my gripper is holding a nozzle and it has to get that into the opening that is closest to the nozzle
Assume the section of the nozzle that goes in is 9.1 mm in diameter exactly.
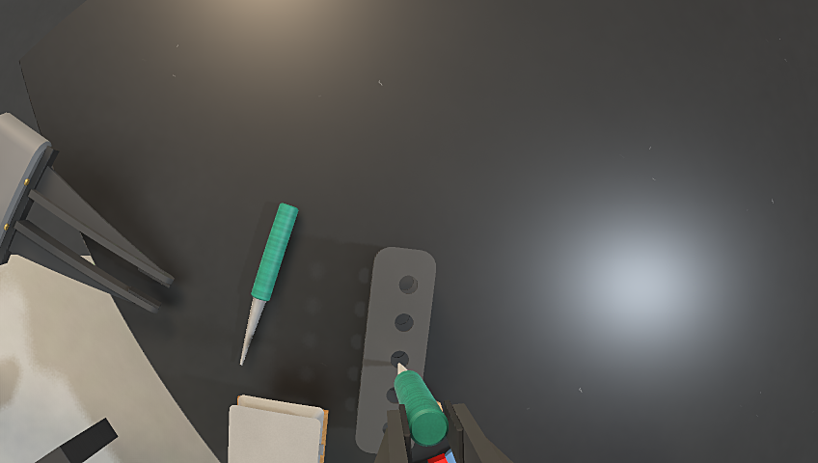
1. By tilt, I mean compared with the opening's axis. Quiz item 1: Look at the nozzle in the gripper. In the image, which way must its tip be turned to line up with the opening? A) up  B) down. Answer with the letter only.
A
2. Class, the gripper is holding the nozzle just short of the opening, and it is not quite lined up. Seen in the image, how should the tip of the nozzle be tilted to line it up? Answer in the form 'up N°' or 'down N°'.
up 3.4°
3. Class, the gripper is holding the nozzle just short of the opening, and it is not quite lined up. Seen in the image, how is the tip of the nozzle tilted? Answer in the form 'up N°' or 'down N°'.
down 3.4°
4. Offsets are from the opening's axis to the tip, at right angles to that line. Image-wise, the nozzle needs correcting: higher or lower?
Higher
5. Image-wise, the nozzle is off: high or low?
Low
